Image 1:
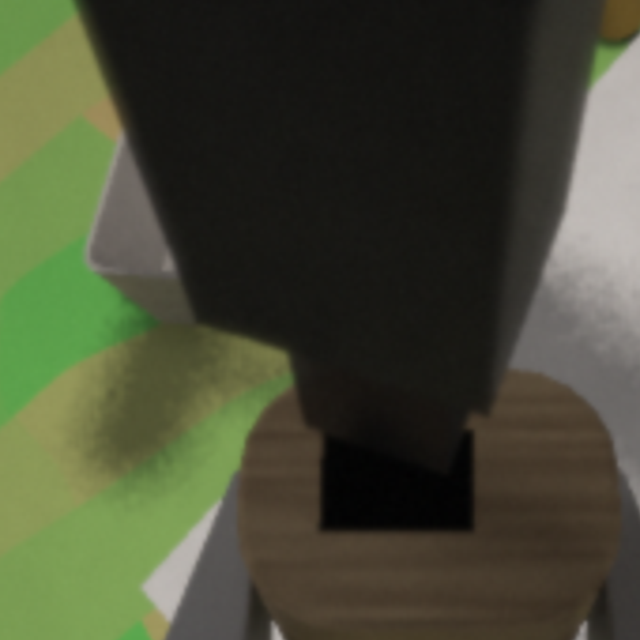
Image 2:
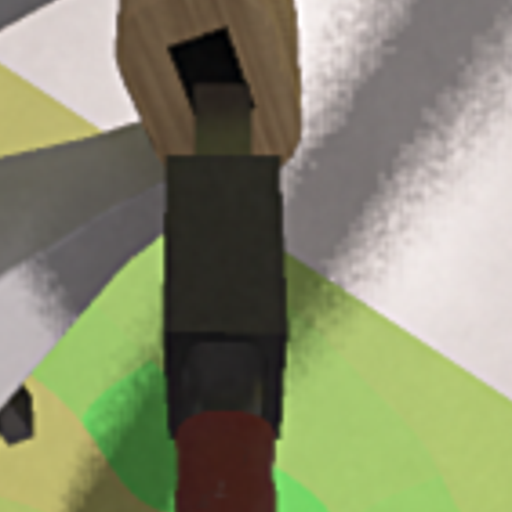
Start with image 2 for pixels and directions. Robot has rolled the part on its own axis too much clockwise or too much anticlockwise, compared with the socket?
clockwise
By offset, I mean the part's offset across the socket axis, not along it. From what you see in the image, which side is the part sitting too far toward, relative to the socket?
The right
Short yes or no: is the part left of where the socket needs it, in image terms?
No
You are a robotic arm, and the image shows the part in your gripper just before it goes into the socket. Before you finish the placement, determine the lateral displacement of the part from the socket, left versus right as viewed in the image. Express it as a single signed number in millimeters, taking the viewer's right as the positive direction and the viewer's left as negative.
+1.3 mm
